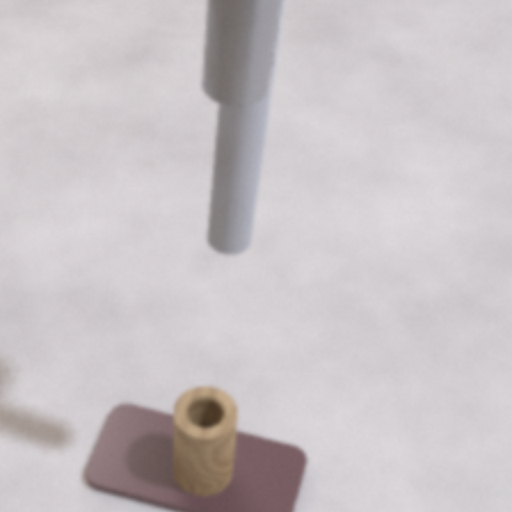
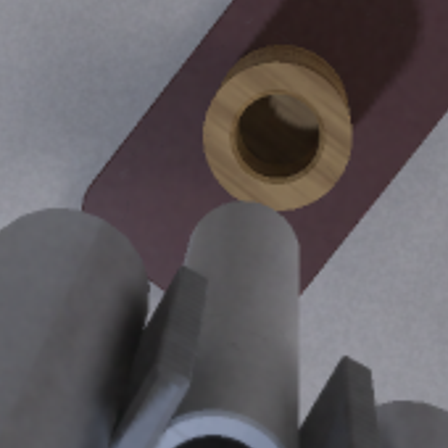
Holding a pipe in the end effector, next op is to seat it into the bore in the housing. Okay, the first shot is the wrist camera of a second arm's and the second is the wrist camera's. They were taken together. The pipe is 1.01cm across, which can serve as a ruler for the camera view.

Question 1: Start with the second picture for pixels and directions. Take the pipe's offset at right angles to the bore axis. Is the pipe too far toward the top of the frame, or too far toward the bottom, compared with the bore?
Too far toward the bottom

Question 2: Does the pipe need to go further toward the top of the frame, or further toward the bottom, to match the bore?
Further toward the top

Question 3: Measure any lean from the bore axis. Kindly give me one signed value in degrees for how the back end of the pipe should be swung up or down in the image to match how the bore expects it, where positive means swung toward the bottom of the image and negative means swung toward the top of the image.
-2.5°

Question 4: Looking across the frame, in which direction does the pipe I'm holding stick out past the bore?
To the left.
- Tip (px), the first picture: [229, 239]
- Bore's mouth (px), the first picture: [205, 411]
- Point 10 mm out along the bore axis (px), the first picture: [206, 390]
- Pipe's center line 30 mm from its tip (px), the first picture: [242, 124]
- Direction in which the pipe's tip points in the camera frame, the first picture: [-0.05, 0.57, 0.82]
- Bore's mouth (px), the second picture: [277, 136]
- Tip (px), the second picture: [243, 255]
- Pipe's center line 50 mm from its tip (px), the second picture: [222, 420]
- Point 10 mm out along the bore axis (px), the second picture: [275, 146]
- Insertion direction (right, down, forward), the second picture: [0.03, -0.14, 0.99]
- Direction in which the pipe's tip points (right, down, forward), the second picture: [0.02, -0.18, 0.98]
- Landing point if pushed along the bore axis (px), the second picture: [263, 162]
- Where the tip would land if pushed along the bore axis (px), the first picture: [218, 413]
